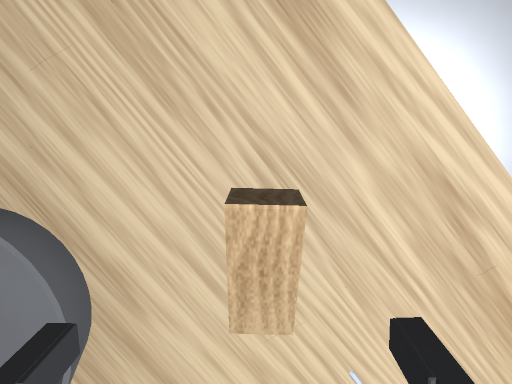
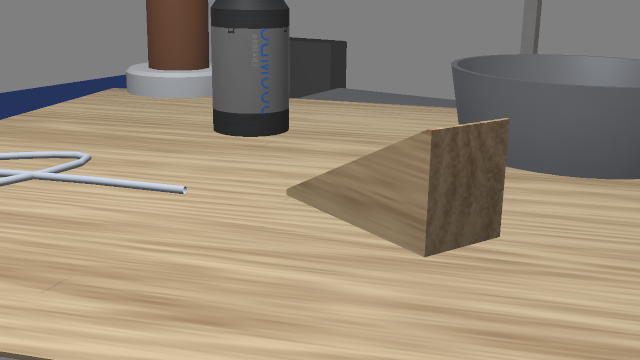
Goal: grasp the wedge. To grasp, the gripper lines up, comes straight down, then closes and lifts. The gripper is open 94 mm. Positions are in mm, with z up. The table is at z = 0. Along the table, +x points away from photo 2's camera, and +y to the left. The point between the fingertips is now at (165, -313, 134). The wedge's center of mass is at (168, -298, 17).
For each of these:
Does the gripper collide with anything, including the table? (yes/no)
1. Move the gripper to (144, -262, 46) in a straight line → no
